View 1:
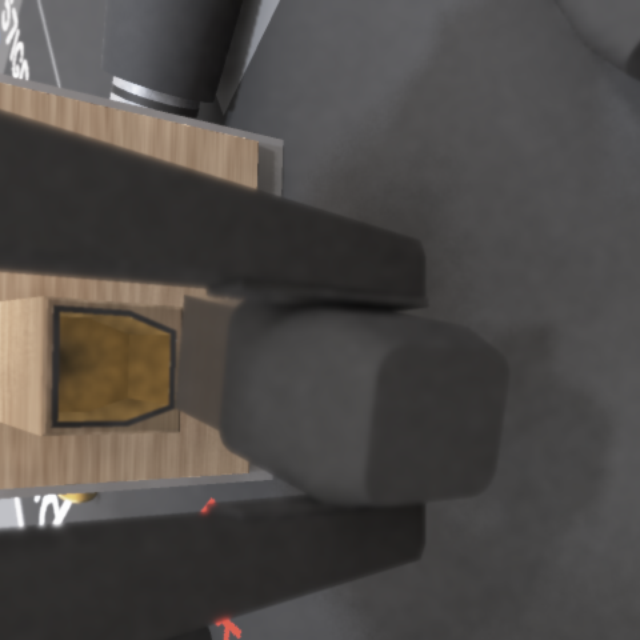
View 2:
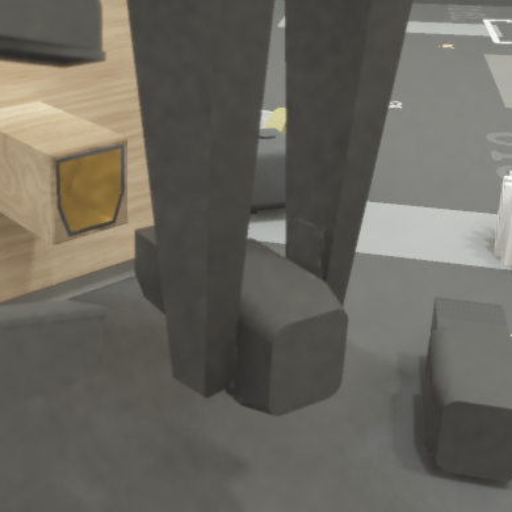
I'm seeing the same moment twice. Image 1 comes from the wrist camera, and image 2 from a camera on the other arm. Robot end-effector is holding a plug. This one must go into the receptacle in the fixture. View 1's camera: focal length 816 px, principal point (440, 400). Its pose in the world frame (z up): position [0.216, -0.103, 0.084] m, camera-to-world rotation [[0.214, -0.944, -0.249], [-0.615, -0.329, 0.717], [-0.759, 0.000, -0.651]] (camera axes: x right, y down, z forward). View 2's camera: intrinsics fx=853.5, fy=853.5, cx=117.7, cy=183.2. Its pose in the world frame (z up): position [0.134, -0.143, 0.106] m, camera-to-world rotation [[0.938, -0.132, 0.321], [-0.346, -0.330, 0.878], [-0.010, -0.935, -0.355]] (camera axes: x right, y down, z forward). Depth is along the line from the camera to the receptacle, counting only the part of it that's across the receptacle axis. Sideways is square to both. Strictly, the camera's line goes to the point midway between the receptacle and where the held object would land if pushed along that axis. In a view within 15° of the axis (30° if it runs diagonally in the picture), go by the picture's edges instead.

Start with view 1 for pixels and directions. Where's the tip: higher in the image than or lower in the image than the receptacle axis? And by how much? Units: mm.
Higher, 2.9 mm
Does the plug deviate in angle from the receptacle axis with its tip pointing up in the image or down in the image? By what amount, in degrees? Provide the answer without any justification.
Up, 8°
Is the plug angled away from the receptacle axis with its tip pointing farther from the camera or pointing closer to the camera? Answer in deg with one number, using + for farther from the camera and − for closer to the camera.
0
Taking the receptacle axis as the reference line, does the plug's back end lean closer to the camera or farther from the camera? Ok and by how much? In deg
0°
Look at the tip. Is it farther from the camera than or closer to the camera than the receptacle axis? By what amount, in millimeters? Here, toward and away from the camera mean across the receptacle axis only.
Farther, 7.2 mm
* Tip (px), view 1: (233, 353)
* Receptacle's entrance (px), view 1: (116, 368)
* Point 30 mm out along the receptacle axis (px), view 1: (212, 377)
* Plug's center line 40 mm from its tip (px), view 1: (438, 424)
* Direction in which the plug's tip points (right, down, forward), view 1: [-0.64, -0.20, 0.74]
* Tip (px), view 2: (166, 256)
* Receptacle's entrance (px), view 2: (91, 191)
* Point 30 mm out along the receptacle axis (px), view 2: (190, 242)
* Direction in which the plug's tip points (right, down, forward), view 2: [-0.47, -0.31, 0.83]
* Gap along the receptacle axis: 20.3 mm
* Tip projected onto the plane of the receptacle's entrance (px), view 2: (103, 221)
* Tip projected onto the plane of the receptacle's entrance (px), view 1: (168, 351)
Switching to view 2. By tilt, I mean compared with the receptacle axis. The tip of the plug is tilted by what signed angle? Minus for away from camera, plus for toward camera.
-6°
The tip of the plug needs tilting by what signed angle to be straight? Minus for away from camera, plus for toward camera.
+6°
